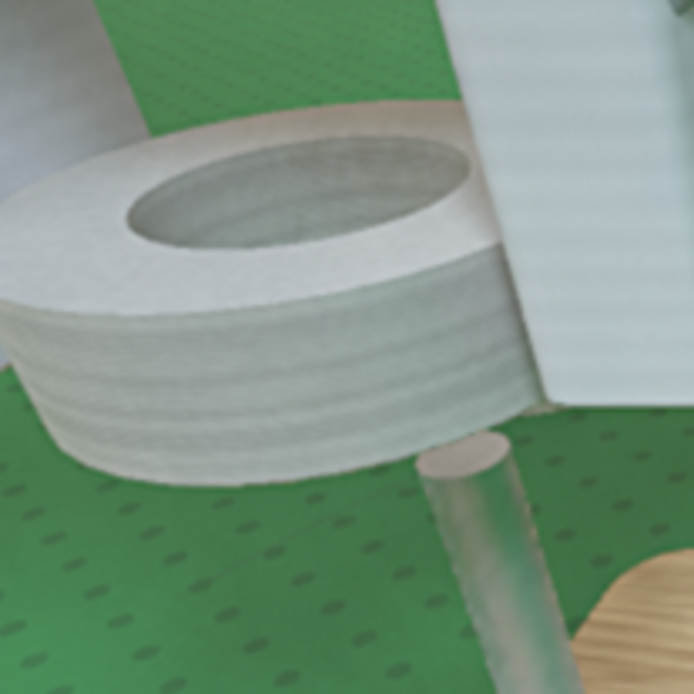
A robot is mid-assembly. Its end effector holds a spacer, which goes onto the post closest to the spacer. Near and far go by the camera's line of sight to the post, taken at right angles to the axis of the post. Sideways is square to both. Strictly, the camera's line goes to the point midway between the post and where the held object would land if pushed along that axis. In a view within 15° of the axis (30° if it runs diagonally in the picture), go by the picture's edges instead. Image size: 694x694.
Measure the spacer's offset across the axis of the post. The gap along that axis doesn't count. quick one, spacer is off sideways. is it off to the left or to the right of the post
to the left

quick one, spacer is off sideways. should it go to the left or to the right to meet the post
to the right

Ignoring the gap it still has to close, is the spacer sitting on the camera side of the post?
Yes

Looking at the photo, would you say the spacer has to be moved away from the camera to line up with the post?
Yes
